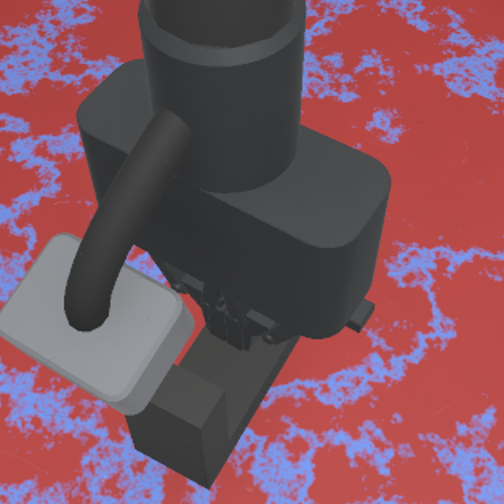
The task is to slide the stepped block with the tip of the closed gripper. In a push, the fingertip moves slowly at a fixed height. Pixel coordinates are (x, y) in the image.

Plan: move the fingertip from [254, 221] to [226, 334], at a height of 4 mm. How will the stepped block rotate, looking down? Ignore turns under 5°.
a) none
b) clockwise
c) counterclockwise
a
